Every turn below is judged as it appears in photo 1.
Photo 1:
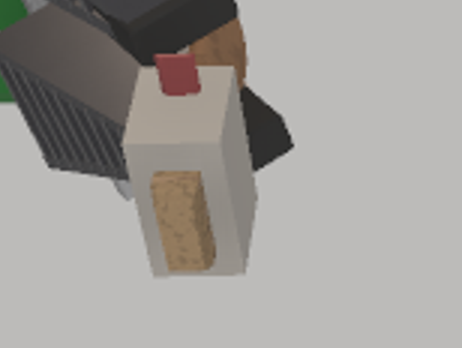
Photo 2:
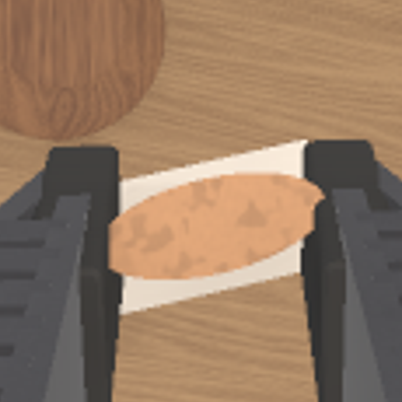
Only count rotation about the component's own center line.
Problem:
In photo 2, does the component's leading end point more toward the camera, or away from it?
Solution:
Away
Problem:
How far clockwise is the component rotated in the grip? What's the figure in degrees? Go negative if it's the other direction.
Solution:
11
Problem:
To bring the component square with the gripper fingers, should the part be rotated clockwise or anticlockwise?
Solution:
Anticlockwise
